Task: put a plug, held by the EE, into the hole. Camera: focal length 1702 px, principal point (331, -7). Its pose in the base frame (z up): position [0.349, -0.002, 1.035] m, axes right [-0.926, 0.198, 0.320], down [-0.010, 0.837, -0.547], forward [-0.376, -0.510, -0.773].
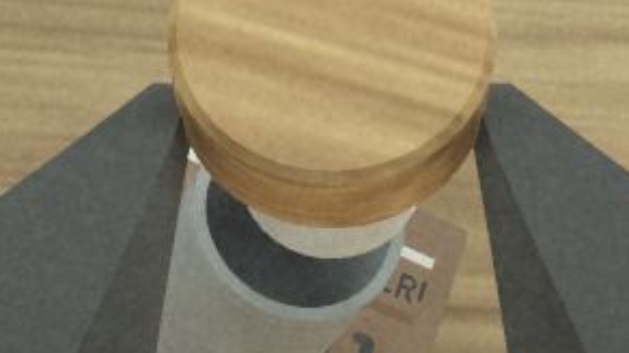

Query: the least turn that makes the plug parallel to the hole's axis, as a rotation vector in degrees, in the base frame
[-1, -17, 1]
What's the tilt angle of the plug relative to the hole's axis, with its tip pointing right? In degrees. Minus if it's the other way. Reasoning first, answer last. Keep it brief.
Tip at (331, 171)
30 mm back along its center line: (331, 56)
If it were straight, that would be at (418, 53)
The difference has a component of 83.7 px left
At about 9.42 px/mm, that's 83.7 / 9.42 = 8.9 mm
Its tail end leans asin(8.9 / 30) = 17° that way, so its tip points right
=> 17
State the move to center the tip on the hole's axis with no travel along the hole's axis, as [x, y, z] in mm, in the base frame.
[0.0, 0.0, 0.0]
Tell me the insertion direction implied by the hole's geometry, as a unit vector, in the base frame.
[-0.04, -0.07, -1.00]
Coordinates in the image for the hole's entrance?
(300, 214)
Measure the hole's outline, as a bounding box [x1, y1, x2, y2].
[205, 126, 391, 307]
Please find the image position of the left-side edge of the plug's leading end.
(240, 170)
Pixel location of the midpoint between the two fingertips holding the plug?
(331, 100)
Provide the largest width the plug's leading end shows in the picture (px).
183 px
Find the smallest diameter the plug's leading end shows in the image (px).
168 px
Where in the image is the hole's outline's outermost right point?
(391, 225)
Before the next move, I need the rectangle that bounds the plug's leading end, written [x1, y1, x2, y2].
[240, 89, 422, 258]
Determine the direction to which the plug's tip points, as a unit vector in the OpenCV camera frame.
[0.00, 0.48, 0.88]
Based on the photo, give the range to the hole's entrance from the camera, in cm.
21.1 cm
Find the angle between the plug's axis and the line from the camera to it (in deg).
23°
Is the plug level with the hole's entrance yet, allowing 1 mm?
no
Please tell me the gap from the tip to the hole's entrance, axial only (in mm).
13.3 mm
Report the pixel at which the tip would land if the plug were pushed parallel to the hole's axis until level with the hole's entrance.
(299, 214)
